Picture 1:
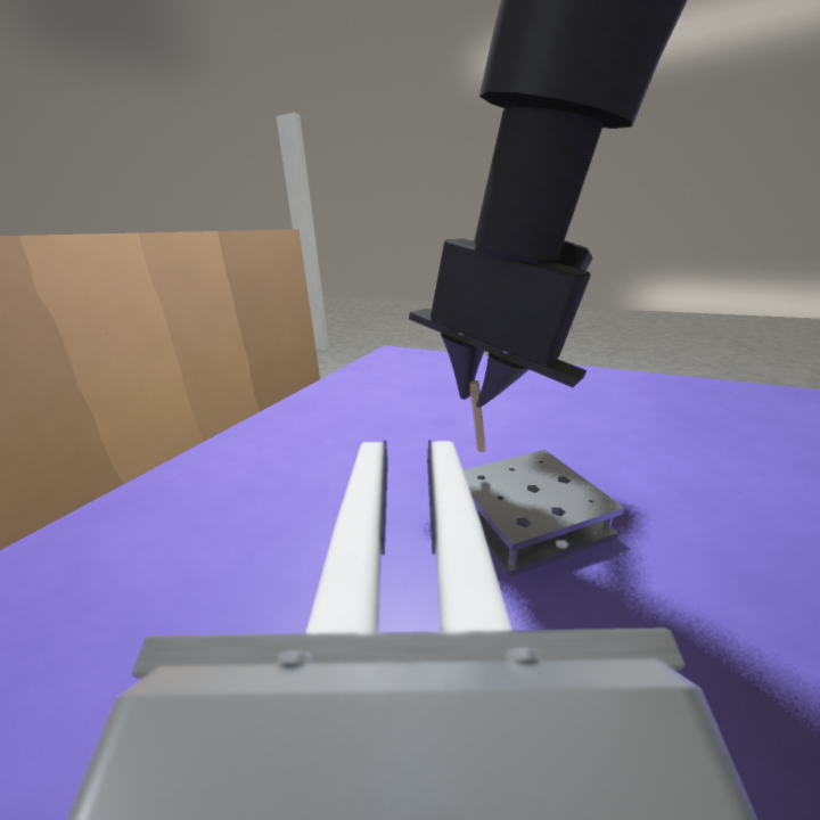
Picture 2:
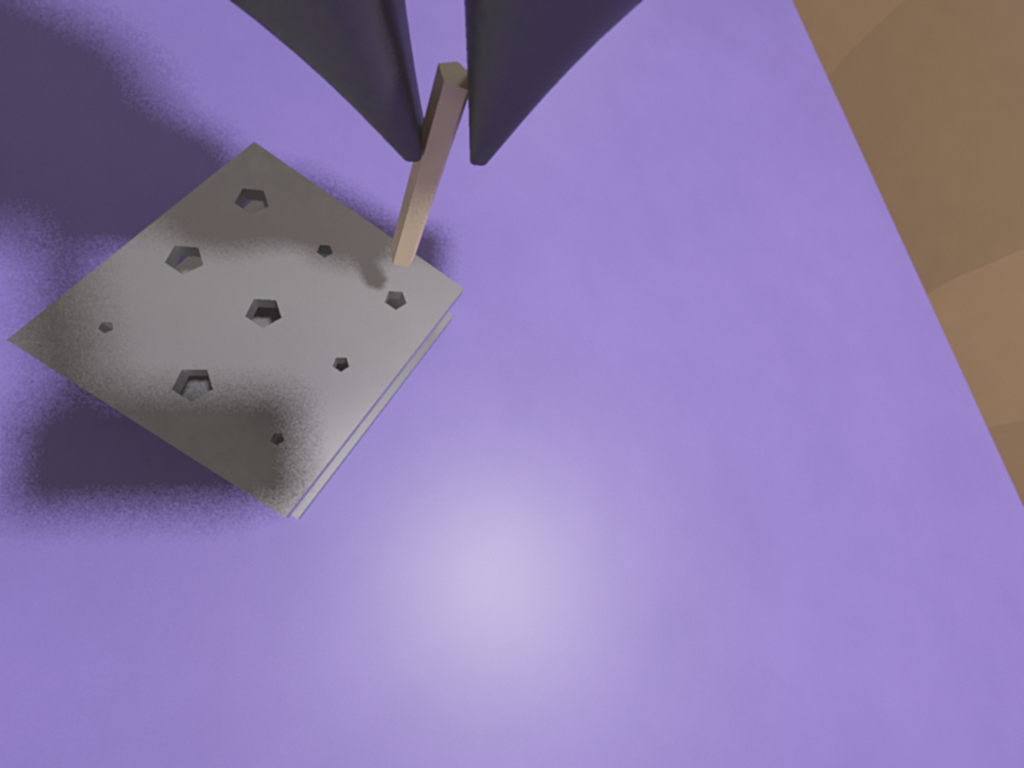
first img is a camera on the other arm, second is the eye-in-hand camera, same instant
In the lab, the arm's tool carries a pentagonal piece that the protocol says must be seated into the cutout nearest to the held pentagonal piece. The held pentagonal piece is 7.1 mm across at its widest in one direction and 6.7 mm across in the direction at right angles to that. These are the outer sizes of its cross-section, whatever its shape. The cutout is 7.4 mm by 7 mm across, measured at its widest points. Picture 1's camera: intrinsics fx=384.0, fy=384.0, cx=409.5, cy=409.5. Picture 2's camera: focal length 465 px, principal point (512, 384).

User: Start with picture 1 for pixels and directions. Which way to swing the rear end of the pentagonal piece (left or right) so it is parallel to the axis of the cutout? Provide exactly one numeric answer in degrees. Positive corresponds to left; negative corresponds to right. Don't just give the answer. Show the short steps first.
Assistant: Tip at (481, 450)
50 mm back along its center line: (475, 391)
If it were straight, that would be at (484, 390)
The difference has a component of 9.5 px left
At about 1.4 px/mm, that's 9.5 / 1.4 = 6.8 mm
Its rear end leans asin(6.8 / 50) = 8° that way, so its tip points right
Final answer: -8

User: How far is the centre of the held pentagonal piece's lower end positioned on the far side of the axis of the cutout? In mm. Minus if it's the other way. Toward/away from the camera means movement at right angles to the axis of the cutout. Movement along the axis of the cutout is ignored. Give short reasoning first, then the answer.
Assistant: Picture 1: tip at (481, 450), cutout at (481, 477)
Picture 2: tip at (401, 257), cutout at (395, 299)
Let g be the gap along the axis, d the offset away from picture 1's camera, and s the offset to the right in picture 1
s ≈ -0.9 mm
In picture 1 it looks 21.1 mm out along the axis: 0.82 g + 0.57 d = 21.1
In picture 2 it looks 12.3 mm out along the axis: 0.45 g - 0.79 d - 0.42 s = 12.3
Solving: g = 25.9 mm, d = -0.3 mm
Final answer: -0.3

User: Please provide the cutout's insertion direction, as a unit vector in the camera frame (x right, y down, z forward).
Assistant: [0.03, 0.90, 0.42]

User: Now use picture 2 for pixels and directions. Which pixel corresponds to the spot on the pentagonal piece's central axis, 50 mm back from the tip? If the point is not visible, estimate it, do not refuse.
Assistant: (446, 109)

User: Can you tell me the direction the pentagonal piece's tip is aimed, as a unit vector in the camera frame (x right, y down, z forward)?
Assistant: [-0.38, 0.35, 0.86]

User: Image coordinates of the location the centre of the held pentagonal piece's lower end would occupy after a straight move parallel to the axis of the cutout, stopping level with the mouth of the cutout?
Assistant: (397, 297)

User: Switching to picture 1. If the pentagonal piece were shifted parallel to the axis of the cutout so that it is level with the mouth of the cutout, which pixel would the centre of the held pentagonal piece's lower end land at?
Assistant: (480, 477)

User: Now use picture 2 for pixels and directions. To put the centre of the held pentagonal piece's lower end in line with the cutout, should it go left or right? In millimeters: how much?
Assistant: left, 0.5 mm
